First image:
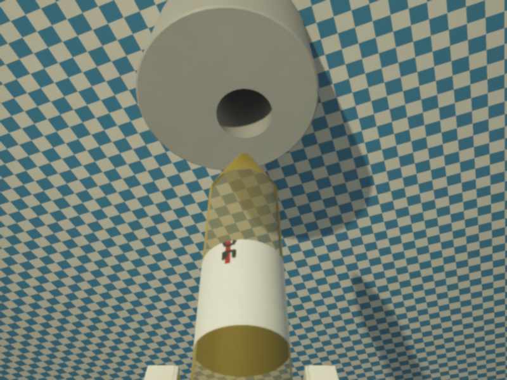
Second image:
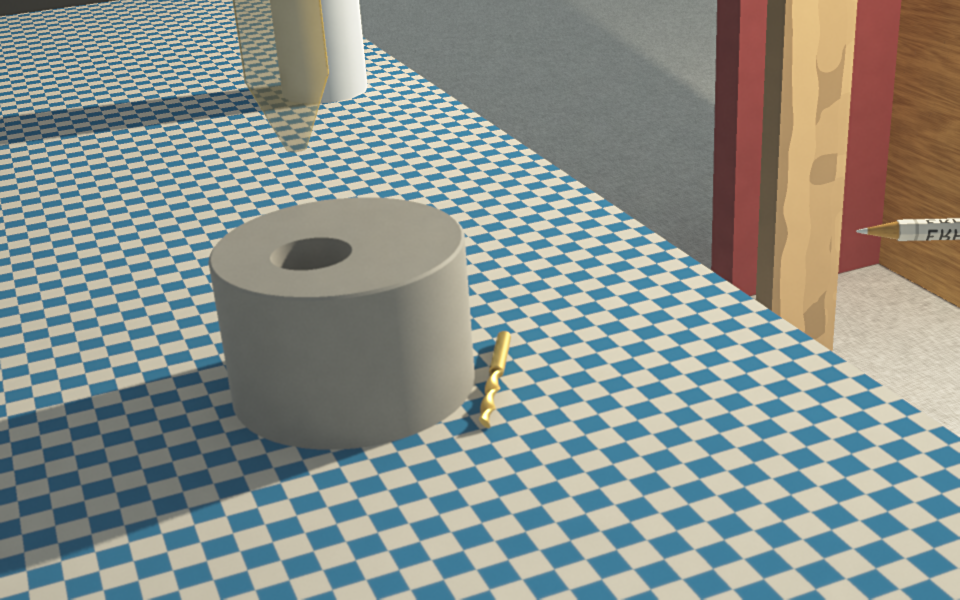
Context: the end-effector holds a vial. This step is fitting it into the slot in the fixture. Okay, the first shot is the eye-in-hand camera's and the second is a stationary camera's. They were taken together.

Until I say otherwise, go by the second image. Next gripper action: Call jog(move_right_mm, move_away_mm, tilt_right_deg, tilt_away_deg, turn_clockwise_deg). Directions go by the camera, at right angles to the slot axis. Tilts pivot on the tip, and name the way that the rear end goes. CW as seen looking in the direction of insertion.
jog(0.3, 0.0, 0, 0, 0)
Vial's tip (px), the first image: [243, 159]
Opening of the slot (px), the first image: [244, 114]
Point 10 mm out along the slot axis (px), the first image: [244, 125]
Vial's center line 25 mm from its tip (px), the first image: [243, 200]
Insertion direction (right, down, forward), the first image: [-0.01, -0.64, 0.77]
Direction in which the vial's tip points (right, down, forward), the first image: [-0.01, -0.64, 0.77]
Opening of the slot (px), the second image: [311, 253]
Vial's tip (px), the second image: [296, 148]
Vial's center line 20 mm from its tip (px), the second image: [288, 84]
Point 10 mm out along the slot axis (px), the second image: [307, 224]
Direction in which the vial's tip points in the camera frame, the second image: [0.06, 0.90, 0.43]
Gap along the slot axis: 34.7 mm
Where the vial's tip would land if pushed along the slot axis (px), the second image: [310, 253]
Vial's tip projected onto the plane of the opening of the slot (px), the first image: [244, 114]
